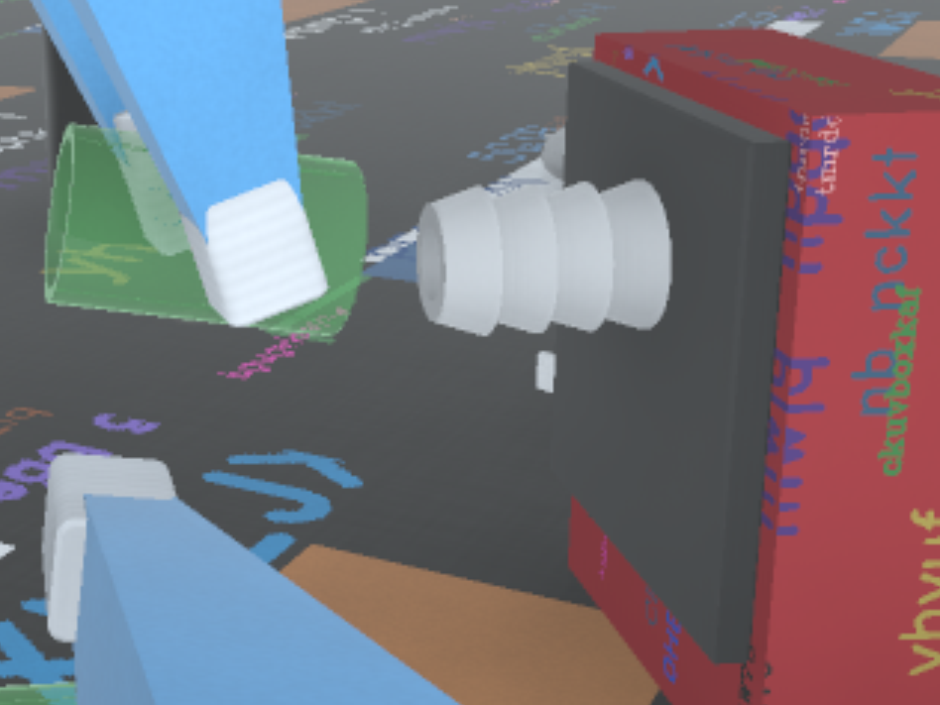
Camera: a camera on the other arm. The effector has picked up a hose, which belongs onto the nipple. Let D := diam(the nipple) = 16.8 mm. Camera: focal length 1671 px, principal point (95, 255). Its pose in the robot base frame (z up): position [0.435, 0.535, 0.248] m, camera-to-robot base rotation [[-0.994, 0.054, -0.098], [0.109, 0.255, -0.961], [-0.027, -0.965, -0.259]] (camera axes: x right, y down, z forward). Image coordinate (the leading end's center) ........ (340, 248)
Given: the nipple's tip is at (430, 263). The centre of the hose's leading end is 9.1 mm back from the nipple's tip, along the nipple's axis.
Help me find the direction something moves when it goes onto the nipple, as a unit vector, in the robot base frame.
[-1.00, 0.05, 0.00]
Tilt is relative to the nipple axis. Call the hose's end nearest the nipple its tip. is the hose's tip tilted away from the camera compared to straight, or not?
yes
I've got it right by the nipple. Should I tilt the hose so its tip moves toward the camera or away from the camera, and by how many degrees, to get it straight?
Tip toward the camera, 5.2°
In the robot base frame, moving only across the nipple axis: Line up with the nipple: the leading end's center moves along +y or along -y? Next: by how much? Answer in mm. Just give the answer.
5 mm +y
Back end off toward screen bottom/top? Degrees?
Toward screen top, 9.2°
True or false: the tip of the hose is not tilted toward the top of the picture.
True
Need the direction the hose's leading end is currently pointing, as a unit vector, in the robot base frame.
[-0.98, 0.01, -0.18]
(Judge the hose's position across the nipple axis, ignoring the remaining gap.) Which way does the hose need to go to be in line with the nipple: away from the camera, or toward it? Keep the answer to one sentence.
It needs to go toward the camera.
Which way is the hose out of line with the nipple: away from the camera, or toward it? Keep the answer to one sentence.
It is out of line away from the camera.
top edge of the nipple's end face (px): (428, 204)
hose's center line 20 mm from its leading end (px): (169, 227)
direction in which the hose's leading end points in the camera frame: [0.98, 0.12, 0.13]
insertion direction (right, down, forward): [1.00, -0.04, 0.05]
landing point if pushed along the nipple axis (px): (419, 245)
